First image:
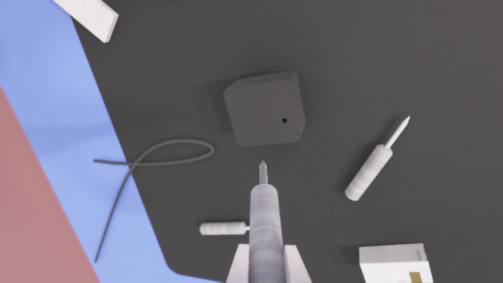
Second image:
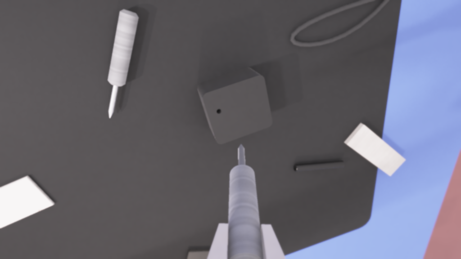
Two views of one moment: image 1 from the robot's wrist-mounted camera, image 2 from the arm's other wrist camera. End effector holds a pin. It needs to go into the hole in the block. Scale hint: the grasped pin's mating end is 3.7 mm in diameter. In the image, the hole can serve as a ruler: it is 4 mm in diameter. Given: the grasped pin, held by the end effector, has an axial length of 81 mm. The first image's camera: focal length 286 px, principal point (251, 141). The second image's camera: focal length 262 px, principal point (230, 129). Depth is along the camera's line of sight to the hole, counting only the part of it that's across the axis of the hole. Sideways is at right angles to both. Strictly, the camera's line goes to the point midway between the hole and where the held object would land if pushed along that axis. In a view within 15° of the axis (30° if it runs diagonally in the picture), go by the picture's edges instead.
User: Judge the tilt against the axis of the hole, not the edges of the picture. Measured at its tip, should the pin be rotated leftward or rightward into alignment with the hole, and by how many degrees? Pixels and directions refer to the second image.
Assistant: Leftward, 16°
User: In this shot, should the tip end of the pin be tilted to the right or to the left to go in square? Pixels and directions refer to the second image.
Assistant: It should be tilted to the left.
